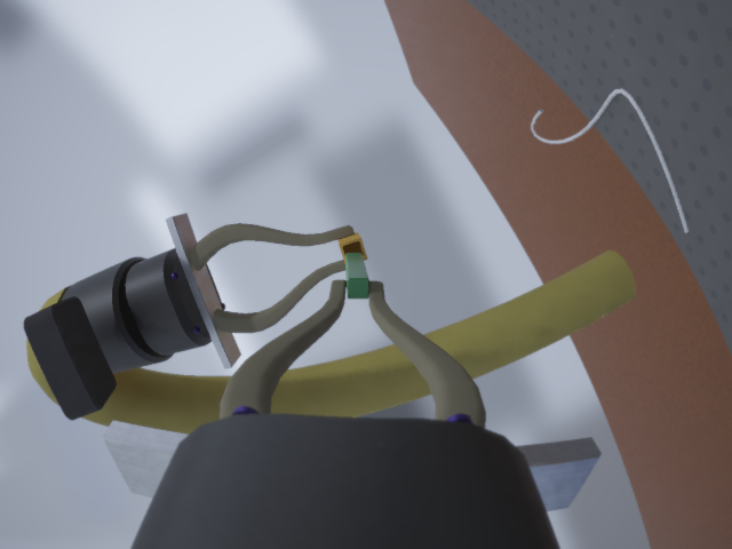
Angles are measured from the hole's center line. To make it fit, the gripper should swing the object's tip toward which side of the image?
Left

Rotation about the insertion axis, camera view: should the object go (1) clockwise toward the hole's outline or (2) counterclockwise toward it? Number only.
2

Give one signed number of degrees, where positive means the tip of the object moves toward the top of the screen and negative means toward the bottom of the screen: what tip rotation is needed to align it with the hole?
-2

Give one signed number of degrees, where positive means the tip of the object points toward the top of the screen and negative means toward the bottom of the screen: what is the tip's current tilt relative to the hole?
2

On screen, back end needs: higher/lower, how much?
Higher, 2°

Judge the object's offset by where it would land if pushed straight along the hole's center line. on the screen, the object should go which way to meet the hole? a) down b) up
b

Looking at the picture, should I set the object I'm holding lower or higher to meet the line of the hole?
higher
